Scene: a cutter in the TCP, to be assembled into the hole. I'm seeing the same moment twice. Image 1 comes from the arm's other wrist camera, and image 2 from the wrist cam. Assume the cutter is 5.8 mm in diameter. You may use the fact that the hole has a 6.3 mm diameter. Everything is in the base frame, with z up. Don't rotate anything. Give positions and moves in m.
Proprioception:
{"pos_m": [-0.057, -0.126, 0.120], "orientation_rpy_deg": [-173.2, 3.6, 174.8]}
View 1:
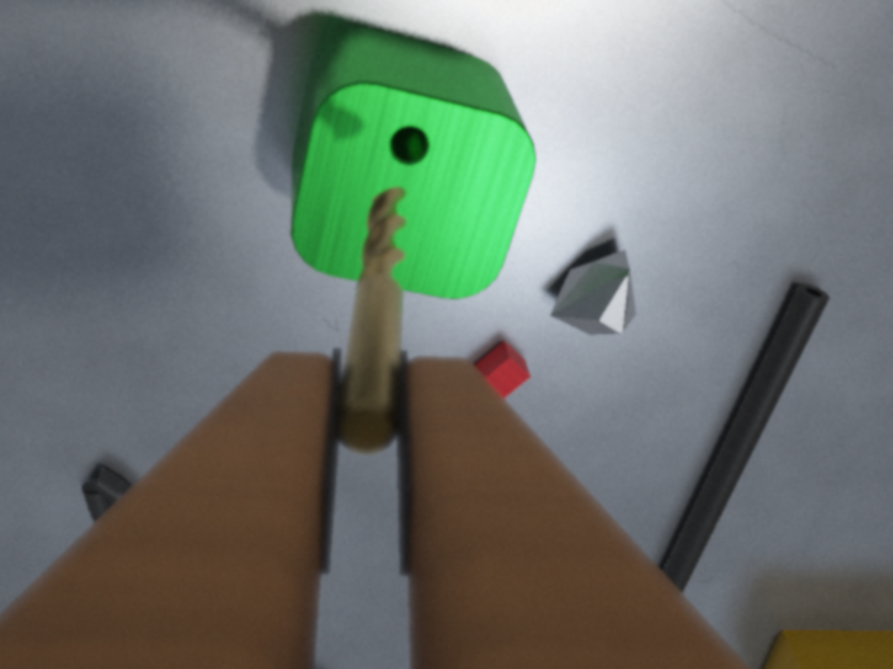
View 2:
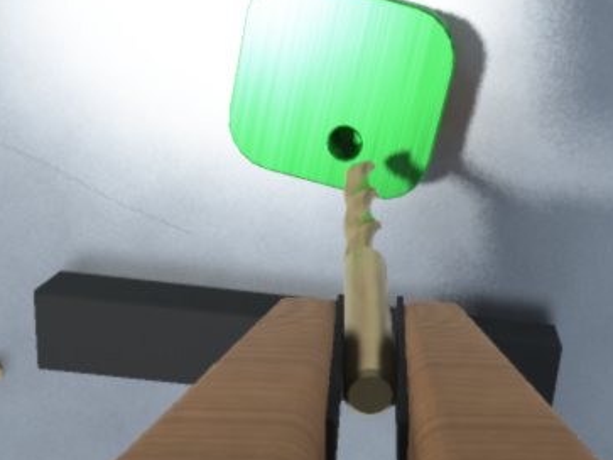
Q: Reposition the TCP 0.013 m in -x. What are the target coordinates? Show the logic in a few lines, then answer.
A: Now at [-0.057, -0.126, 0.120]
Move by [-0.013, 0.000, 0.000]
x: -0.057 - 0.013 = -0.070
y: -0.126 + 0.000 = -0.126
z: 0.120 + 0.000 = 0.120
Answer: [-0.070, -0.126, 0.120]
